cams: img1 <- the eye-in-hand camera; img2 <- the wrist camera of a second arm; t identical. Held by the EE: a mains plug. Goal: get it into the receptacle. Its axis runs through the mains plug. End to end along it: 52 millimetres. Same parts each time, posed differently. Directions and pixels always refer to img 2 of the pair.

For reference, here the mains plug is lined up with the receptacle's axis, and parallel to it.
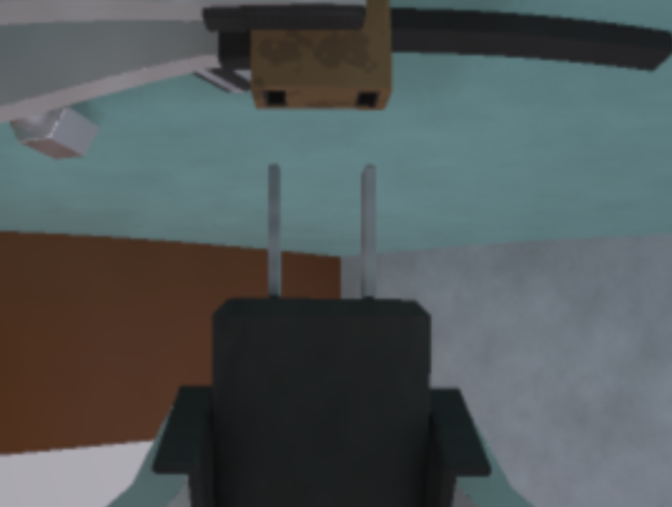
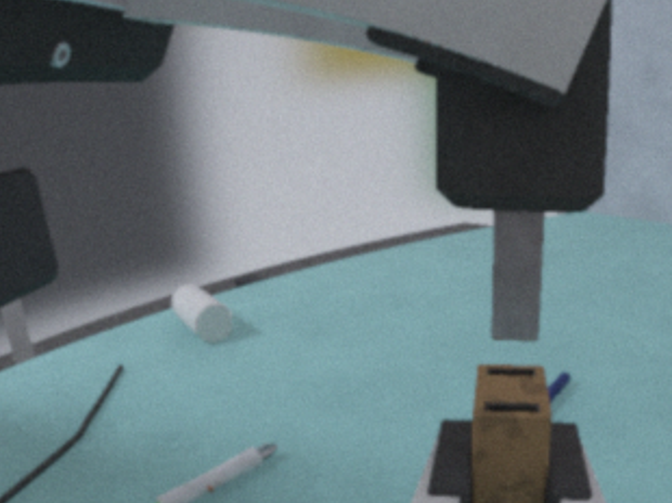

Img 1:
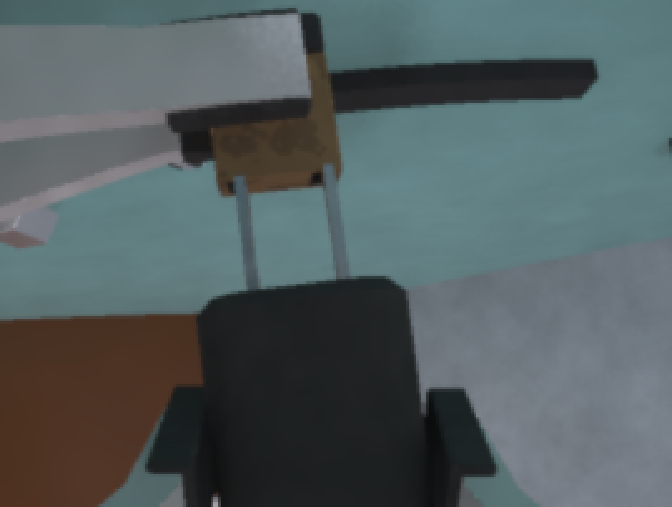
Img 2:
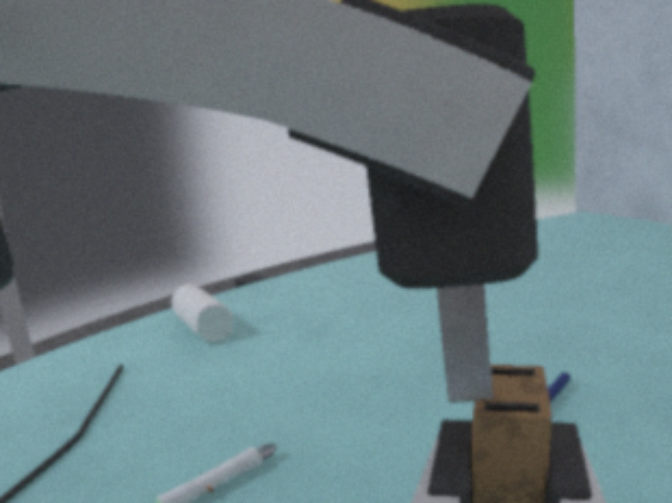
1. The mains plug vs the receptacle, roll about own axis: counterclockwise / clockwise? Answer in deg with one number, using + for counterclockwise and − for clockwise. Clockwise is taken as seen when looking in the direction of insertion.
3

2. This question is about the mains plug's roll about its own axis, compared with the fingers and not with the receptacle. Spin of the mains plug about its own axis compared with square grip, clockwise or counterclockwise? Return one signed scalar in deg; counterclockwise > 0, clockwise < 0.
1
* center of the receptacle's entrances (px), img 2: (511, 388)

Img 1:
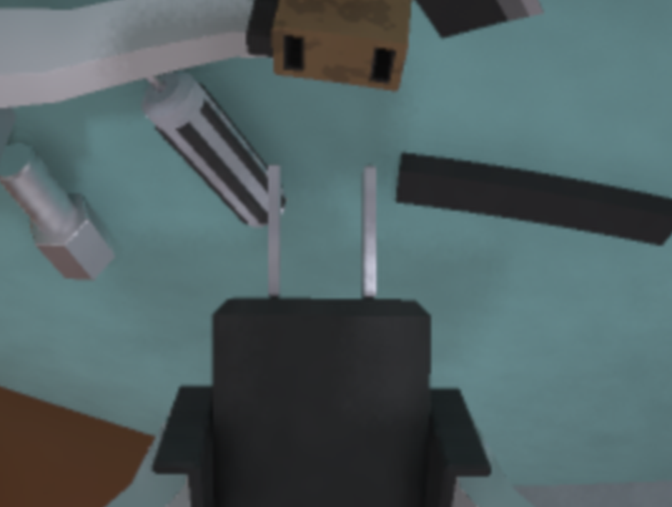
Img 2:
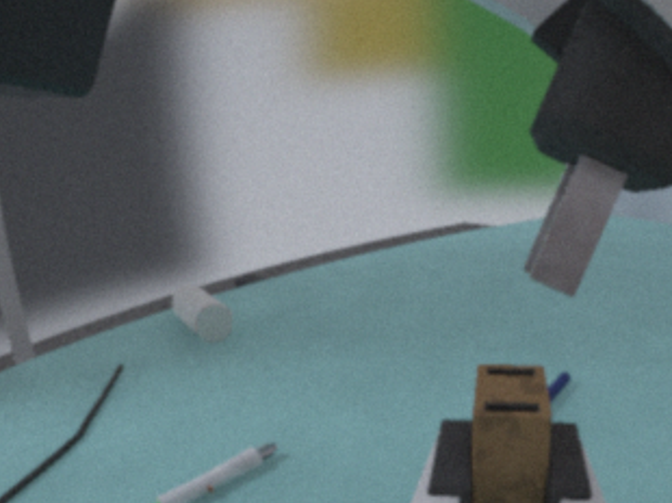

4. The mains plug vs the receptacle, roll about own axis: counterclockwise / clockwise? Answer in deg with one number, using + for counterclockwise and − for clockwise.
0

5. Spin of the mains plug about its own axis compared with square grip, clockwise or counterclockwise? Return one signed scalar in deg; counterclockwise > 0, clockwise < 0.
0
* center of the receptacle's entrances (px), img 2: (511, 388)

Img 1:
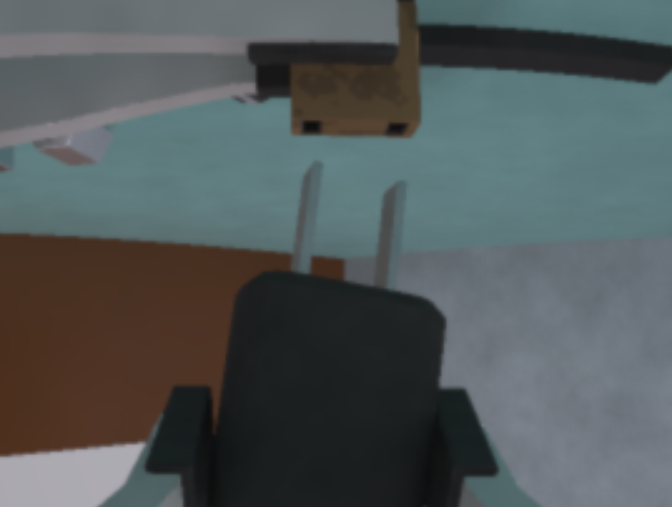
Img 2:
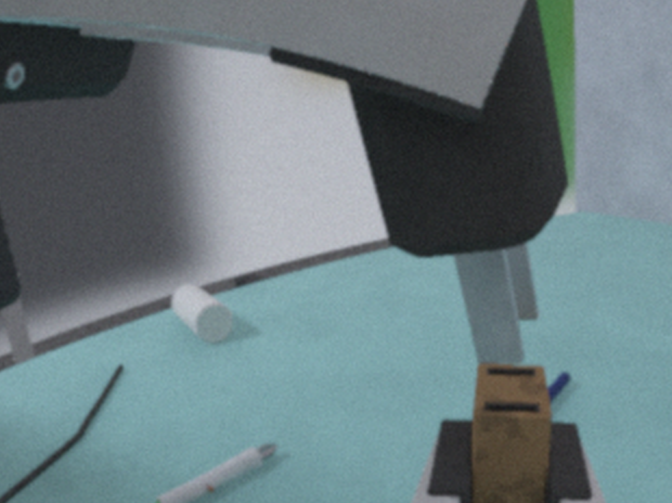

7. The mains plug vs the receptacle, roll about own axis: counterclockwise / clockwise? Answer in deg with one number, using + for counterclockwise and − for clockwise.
-12

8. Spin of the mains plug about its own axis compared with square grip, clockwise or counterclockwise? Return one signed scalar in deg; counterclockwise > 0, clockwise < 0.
-13
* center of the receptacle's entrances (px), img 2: (511, 388)

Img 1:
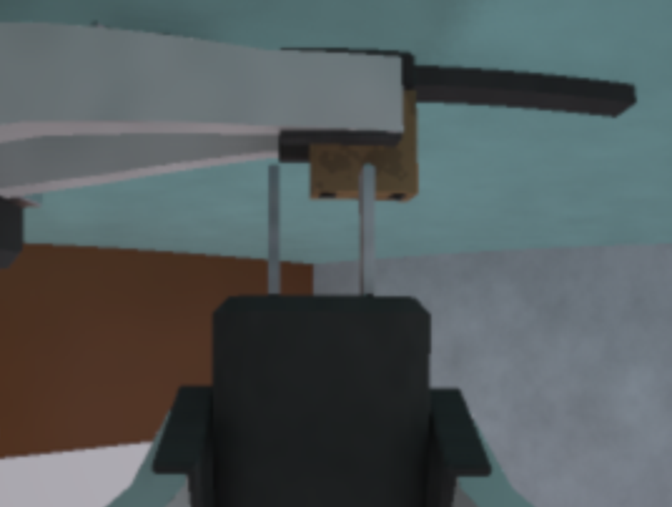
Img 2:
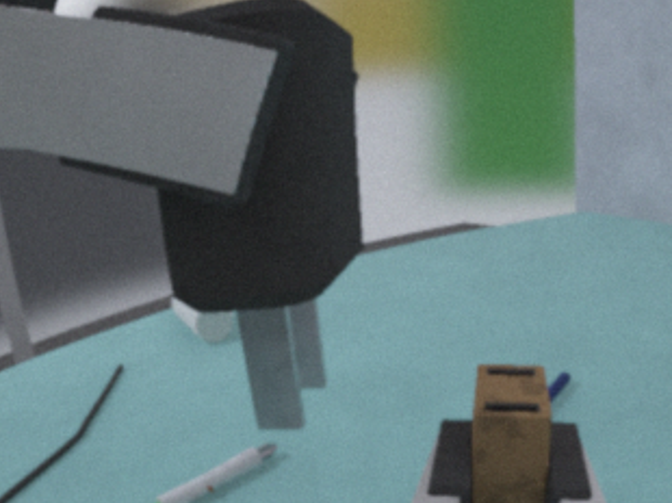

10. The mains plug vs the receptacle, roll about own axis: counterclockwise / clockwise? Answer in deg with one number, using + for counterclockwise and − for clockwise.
2

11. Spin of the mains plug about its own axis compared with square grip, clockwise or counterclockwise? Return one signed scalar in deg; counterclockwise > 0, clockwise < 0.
-1
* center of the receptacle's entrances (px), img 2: (511, 388)

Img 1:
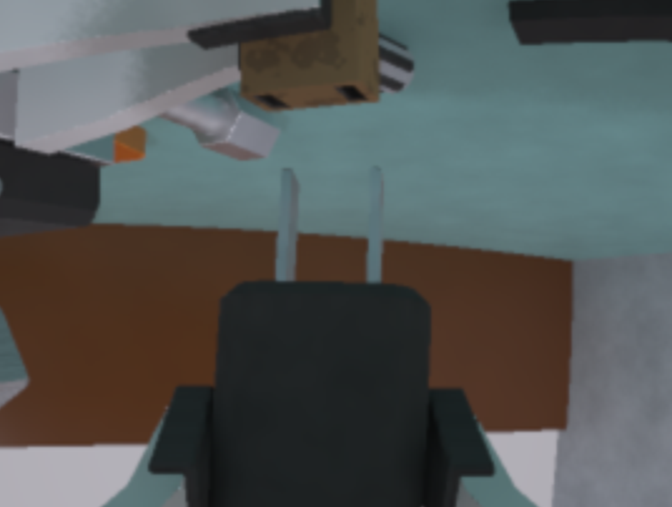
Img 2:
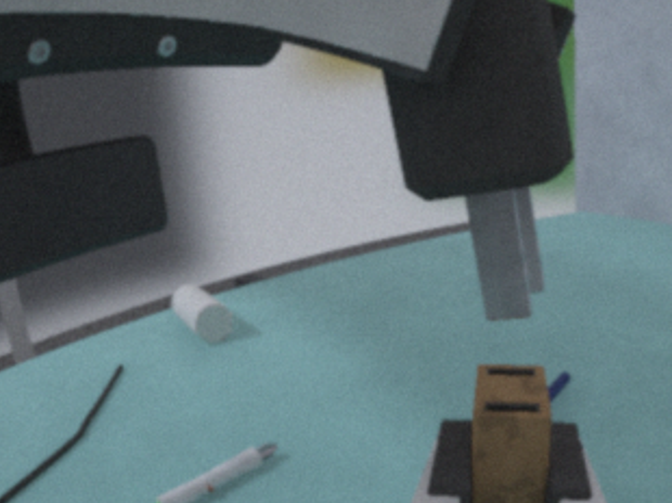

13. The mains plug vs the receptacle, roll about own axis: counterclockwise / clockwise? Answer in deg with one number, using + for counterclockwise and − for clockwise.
-12

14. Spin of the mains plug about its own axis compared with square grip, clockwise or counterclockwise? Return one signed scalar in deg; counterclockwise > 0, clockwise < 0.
9
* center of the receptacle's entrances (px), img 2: (511, 388)
